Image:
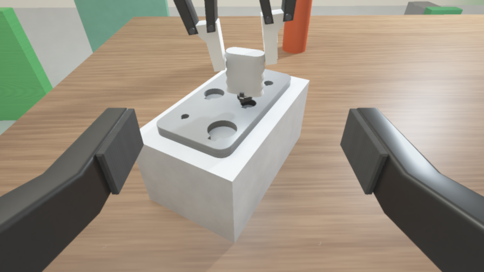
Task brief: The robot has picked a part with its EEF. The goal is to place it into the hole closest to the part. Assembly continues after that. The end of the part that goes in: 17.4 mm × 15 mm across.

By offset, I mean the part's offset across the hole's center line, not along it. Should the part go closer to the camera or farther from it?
Farther
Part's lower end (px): (244,97)
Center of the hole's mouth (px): (248,103)
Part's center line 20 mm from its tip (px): (244,78)
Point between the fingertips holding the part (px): (245,64)
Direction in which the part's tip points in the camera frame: [0.00, 0.78, 0.62]
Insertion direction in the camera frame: [0.00, 0.78, 0.63]
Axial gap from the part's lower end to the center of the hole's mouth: 10.6 mm
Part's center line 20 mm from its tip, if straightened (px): (244,78)
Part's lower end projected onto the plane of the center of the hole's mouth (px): (244,107)
